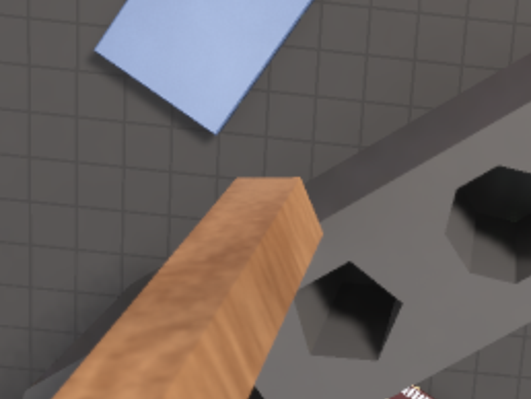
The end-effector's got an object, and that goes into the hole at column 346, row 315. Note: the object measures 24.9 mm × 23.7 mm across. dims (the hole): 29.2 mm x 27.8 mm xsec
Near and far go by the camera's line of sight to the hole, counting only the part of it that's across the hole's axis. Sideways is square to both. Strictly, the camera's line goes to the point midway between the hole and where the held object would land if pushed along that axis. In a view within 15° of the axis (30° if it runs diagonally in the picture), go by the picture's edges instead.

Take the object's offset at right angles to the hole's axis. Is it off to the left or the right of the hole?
left
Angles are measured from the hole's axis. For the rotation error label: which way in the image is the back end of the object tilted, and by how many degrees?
Right, 1.8°
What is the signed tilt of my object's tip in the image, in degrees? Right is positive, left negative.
-1.8°
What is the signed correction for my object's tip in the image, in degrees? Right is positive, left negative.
1.8°
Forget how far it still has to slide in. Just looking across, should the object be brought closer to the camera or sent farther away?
farther away
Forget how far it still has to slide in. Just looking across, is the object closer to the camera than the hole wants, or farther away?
closer
